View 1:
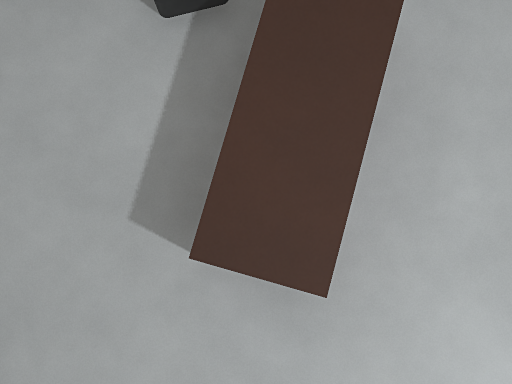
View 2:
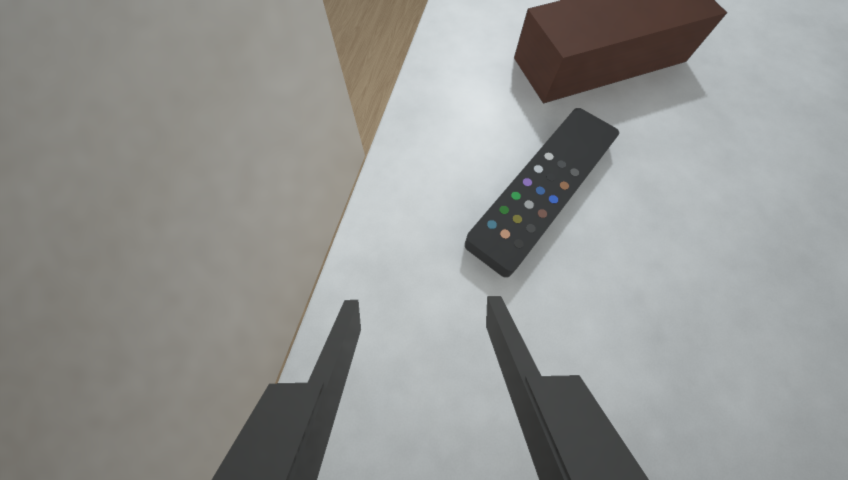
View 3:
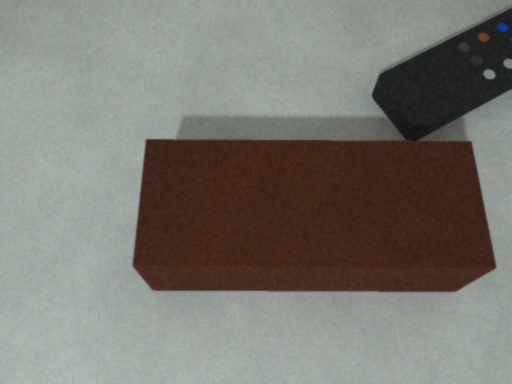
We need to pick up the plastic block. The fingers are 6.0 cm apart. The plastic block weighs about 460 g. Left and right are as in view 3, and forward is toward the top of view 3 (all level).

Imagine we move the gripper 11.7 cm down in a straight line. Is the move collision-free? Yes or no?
No
